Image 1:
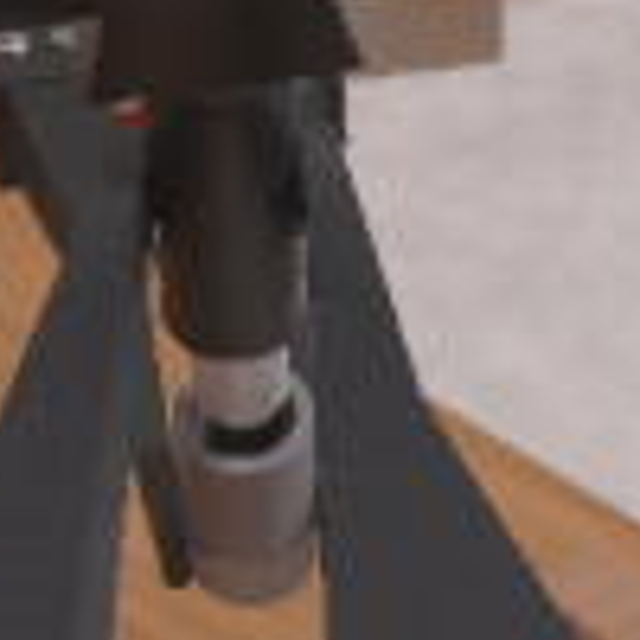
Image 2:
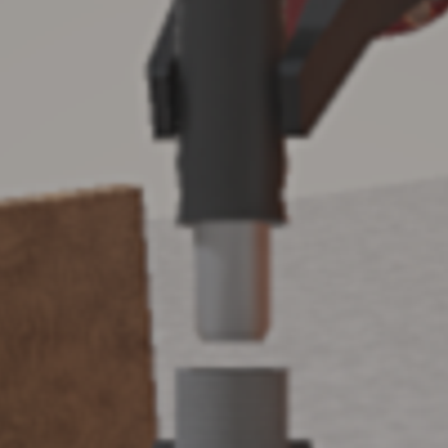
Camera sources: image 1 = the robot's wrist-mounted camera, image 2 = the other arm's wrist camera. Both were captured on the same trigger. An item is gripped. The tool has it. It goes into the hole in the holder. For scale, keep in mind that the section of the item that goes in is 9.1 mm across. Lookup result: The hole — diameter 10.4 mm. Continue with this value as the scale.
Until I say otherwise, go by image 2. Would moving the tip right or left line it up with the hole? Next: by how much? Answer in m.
left, 0.0001 m

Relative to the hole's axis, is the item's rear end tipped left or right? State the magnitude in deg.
0°
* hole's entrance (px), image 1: (242, 414)
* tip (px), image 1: (241, 397)
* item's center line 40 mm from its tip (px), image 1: (221, 98)
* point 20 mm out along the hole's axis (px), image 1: (233, 279)
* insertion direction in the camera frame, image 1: [0.03, 0.68, 0.73]
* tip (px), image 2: (232, 343)
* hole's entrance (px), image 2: (231, 368)
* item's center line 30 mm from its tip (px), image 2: (231, 87)
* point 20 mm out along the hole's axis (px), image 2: (231, 198)
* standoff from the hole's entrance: 0.0030 m
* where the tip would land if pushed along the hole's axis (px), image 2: (232, 368)
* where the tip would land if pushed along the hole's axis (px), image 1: (242, 415)
